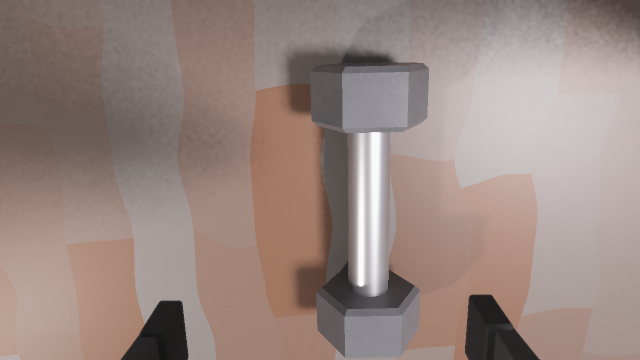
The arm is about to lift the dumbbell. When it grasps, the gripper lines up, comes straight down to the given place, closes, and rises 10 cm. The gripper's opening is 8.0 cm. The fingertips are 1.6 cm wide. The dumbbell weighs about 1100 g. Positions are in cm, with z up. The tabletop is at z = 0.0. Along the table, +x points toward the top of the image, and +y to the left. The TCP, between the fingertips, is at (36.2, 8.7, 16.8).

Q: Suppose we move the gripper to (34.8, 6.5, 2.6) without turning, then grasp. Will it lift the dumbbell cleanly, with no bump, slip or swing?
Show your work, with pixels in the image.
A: Open fingertips: (293, 210) and (429, 207)
Their height above the table: 2.6 cm
Way in: clear.
The fingers overlap it by 1.4 cm from their tips.
Width at the pads: 2.3 cm
Once gripped, the pads press on it head-on.
Weight: about 1100 g
Center of mass: (368, 209), 0.1 cm horizontally from the middle of where it's gripped
The pads can hold that.
Answer: Yes
